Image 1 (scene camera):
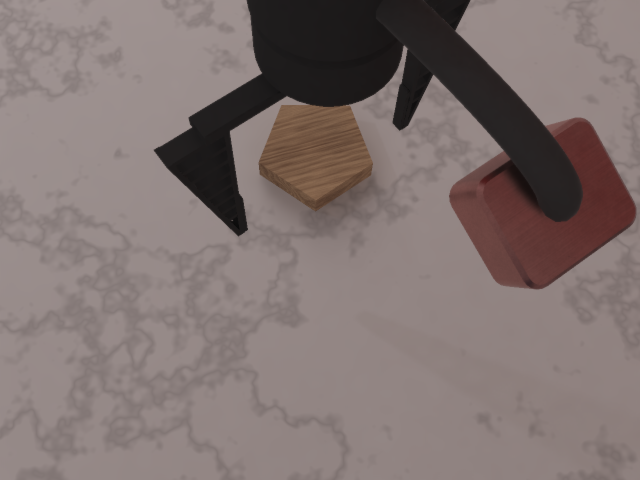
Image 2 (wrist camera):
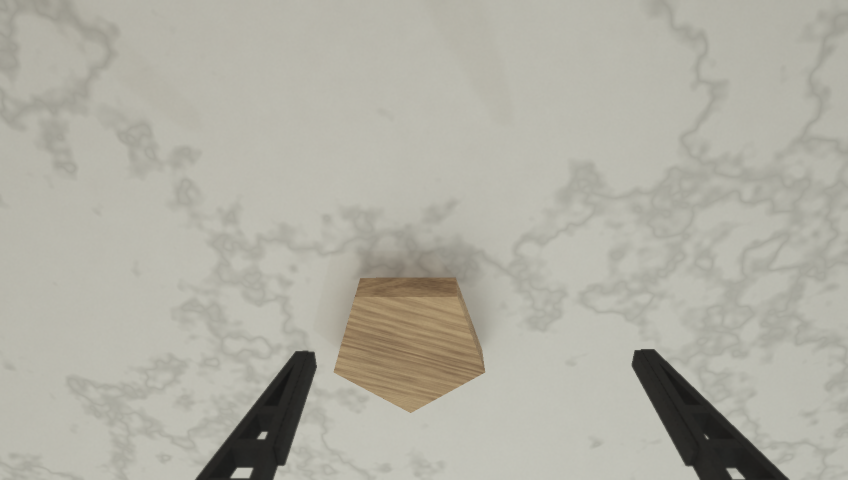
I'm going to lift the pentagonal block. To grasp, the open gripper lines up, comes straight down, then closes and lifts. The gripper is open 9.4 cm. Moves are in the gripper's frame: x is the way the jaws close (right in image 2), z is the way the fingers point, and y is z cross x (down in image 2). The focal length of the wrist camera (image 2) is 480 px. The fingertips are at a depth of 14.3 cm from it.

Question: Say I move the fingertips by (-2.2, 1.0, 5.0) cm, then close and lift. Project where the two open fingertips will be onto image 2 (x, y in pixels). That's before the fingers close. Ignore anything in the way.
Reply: (293, 297) and (527, 295)

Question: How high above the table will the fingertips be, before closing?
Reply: 1.1 cm

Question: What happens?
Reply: It's held firmly, and lifts cleanly.

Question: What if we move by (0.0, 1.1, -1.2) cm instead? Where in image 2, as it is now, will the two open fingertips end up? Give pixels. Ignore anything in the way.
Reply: (311, 418) and (641, 417)

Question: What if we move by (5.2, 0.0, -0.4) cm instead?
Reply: (489, 366) and (820, 365)

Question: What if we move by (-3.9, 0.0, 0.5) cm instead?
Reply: (195, 347) and (496, 346)

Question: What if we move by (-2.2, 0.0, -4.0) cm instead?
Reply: (182, 475) and (599, 476)

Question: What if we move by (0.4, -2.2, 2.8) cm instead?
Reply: (338, 249) and (624, 246)

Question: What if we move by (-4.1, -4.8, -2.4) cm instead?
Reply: (72, 257) and (512, 252)

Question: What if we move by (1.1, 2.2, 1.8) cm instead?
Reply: (366, 373) and (634, 372)
